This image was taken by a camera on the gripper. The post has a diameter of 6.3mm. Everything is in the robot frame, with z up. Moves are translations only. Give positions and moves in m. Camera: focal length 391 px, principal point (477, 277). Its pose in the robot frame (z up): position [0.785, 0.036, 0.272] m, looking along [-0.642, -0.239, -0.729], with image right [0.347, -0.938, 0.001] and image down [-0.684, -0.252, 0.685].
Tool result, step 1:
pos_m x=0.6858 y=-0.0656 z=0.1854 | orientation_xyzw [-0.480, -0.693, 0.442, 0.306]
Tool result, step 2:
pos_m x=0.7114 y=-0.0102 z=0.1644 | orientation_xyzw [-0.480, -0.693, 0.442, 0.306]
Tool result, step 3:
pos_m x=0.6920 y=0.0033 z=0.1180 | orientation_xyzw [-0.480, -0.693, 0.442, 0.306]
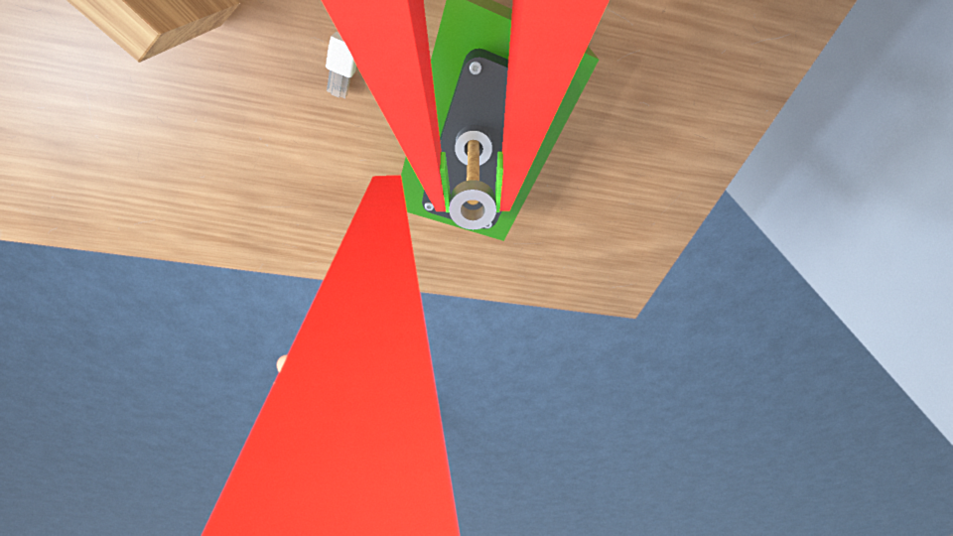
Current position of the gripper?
x=0.6920 y=0.0033 z=0.1180
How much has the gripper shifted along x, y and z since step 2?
x=-0.0194 y=0.0135 z=-0.0464
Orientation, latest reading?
[-0.480, -0.693, 0.442, 0.306]
